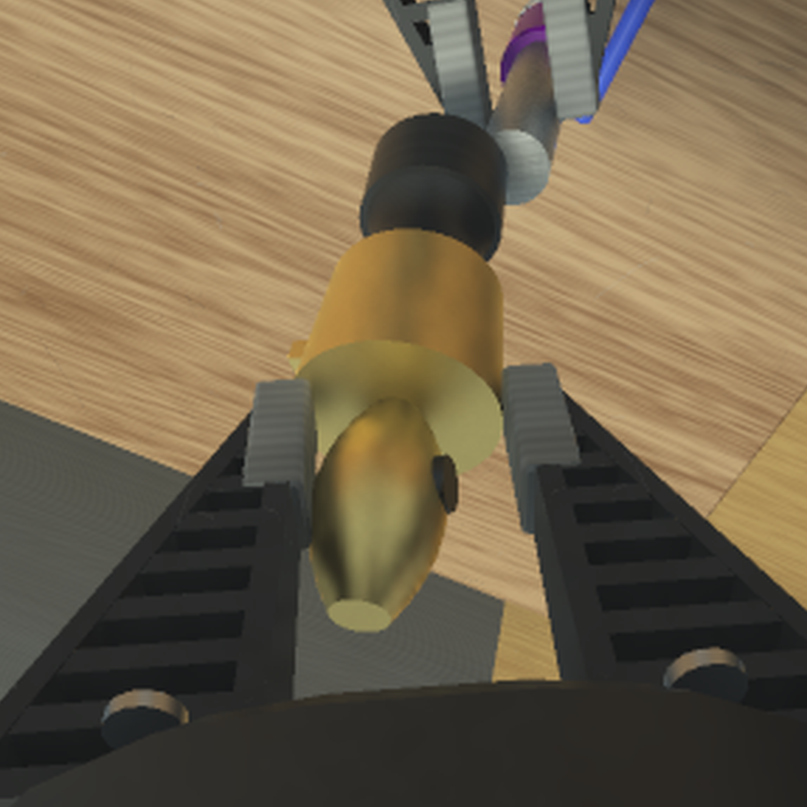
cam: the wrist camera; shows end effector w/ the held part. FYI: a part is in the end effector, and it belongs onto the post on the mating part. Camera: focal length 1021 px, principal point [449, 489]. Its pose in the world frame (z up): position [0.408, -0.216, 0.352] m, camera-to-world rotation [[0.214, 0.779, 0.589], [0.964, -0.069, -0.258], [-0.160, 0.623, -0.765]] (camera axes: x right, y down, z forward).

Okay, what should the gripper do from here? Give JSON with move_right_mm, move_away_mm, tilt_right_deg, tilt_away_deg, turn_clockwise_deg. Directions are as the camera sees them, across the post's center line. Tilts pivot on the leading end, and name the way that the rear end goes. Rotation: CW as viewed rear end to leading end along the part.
{"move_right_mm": 9.8, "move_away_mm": -3.8, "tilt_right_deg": -8, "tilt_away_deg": -14, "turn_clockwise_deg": 0}
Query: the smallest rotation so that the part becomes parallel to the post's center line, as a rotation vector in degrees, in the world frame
[0, -16, 0]
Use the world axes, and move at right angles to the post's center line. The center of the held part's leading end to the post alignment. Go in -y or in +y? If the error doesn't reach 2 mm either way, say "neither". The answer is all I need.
+y
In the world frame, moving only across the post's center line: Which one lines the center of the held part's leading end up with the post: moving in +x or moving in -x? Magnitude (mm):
2.0 mm +x
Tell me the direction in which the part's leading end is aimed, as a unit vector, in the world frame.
[-0.25, 0.01, -0.97]
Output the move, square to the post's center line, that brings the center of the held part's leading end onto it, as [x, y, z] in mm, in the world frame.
[2.0, 10.3, 0.0]
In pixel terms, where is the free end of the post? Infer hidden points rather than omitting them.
[511, 168]
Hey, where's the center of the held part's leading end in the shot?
[440, 172]
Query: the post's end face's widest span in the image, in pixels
77
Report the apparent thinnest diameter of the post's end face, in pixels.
74
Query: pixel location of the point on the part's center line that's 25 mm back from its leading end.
[419, 286]
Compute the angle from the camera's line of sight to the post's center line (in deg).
22
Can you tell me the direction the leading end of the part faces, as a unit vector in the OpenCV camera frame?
[0.11, -0.80, 0.59]
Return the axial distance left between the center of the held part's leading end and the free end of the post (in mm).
2.9
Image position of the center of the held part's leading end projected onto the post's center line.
[509, 175]
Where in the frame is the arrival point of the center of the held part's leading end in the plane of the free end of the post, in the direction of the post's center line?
[443, 165]
